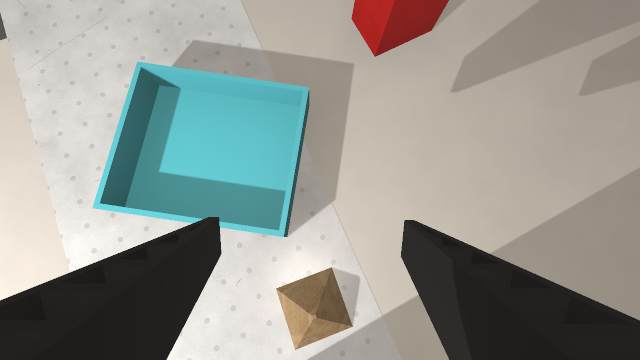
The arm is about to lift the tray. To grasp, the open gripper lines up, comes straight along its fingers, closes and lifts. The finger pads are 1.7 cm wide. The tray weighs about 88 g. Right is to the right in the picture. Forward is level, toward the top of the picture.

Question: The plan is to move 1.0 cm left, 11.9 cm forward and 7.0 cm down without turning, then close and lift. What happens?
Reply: The fingers miss it, and close on air.

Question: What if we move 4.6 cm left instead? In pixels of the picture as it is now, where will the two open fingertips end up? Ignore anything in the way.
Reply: (109, 235) and (294, 238)

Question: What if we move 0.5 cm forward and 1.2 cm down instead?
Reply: (229, 223) and (393, 226)

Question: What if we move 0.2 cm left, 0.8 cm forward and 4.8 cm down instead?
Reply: (243, 222) and (373, 224)

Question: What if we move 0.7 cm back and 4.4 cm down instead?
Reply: (244, 249) and (379, 251)

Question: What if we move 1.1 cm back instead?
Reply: (218, 262) and (403, 264)

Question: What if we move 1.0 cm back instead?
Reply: (218, 259) and (403, 262)

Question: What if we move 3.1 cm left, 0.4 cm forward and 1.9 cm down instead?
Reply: (169, 228) and (327, 230)
